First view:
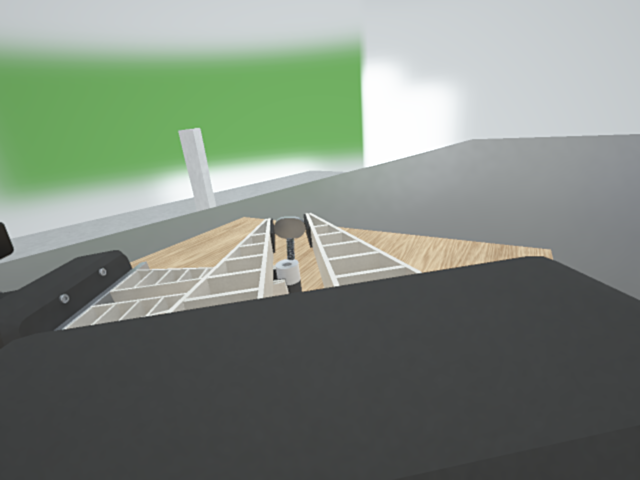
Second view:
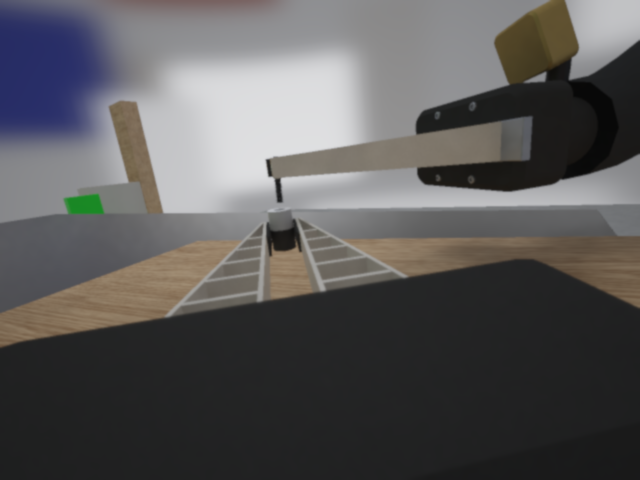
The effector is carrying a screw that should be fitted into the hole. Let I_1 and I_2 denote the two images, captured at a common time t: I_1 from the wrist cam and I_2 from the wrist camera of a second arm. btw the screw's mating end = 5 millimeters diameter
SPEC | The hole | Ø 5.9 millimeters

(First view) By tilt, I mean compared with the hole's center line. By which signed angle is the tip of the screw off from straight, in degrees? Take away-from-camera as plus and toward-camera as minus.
+3.5°

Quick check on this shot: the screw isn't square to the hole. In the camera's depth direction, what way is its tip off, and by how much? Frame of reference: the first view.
Away from the camera, 3.5°

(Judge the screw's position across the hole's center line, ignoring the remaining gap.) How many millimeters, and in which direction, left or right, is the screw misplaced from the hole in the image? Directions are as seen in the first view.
2.9 mm, right

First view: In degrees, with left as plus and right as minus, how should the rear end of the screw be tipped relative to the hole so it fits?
+5.5°

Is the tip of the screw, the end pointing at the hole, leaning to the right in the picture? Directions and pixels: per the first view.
No

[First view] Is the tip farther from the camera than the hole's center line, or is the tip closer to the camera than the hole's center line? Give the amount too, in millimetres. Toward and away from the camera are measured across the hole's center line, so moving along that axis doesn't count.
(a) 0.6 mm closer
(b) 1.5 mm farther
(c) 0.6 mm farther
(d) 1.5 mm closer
d

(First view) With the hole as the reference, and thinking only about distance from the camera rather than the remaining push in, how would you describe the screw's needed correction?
Further from the camera

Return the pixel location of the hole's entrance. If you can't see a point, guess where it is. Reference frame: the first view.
(286, 263)

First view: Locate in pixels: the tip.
(290, 258)

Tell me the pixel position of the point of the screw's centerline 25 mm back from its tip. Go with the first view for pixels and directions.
(289, 220)

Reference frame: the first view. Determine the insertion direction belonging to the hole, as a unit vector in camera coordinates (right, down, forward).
[0.10, 0.93, 0.35]

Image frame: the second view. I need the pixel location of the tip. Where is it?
(280, 202)

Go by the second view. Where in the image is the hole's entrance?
(279, 209)

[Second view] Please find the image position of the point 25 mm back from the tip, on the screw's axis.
(275, 160)

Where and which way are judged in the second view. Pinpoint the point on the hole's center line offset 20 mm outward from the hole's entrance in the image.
(274, 175)

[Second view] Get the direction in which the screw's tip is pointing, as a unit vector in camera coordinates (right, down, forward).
[0.08, 0.98, 0.15]

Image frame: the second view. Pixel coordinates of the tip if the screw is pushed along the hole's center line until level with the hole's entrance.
(280, 208)

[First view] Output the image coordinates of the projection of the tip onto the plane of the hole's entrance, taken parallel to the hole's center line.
(291, 264)
